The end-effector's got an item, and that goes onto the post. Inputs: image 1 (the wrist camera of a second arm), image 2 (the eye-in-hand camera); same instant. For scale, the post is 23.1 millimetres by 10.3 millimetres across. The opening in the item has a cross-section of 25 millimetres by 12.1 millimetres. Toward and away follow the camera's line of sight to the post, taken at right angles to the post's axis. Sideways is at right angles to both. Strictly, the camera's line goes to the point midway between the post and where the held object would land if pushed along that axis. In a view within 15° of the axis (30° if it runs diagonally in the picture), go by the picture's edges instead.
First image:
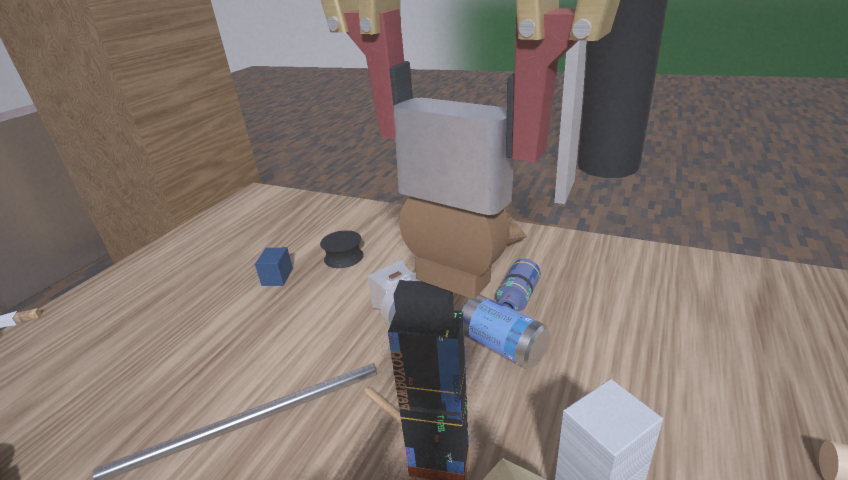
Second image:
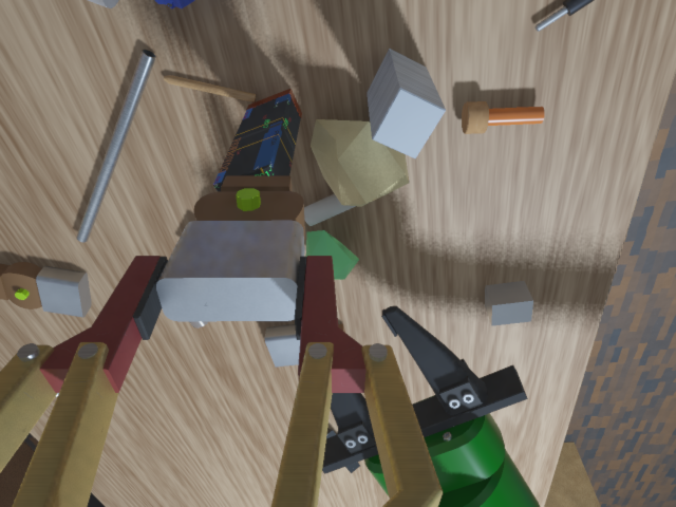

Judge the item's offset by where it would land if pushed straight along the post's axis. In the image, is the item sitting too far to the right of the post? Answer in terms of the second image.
Yes

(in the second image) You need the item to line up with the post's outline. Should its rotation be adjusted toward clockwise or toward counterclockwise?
It should be adjusted toward counterclockwise.

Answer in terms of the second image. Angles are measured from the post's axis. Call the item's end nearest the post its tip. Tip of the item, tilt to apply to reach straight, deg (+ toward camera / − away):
3°

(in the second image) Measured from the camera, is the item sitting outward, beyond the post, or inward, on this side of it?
Inward

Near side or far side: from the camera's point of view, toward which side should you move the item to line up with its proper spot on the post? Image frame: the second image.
Far side
